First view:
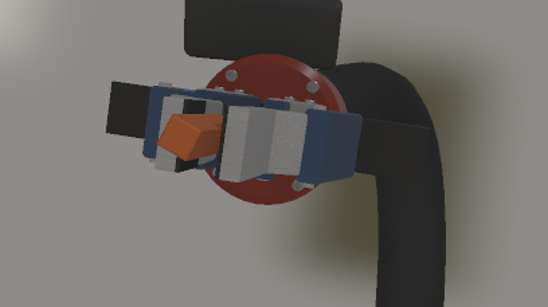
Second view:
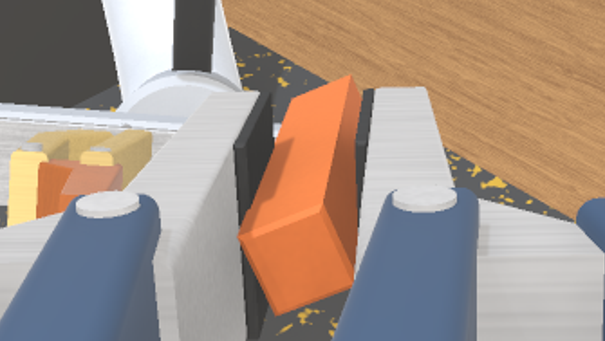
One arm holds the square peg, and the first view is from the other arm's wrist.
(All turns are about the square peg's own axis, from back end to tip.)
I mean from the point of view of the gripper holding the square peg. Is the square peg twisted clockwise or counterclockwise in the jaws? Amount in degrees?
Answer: counterclockwise, 21°
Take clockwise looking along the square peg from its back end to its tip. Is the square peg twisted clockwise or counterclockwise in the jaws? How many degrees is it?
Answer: counterclockwise, 21°
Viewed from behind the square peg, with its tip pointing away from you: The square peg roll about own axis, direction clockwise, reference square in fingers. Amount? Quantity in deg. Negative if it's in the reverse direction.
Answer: -21
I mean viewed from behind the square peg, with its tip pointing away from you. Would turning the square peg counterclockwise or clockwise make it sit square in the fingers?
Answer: clockwise
